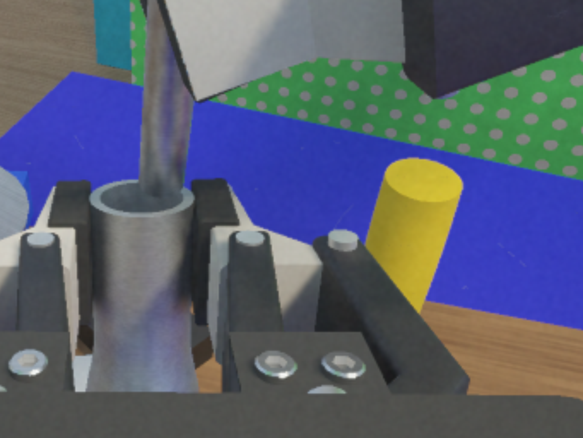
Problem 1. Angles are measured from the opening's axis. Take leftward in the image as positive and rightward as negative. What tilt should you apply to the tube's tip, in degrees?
-3°
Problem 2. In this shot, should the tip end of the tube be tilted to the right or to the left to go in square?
It should be tilted to the right.
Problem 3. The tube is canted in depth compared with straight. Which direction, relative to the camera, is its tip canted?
Away from the camera
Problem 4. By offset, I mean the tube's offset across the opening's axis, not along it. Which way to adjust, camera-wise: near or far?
Near.
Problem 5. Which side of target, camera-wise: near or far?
Far.
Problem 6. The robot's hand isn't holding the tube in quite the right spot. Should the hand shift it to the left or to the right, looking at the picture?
It should shift it to the left.
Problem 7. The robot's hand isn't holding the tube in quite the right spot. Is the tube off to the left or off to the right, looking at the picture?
It's off to the right.
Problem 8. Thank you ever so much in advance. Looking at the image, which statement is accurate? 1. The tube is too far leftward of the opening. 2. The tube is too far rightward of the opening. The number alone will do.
2
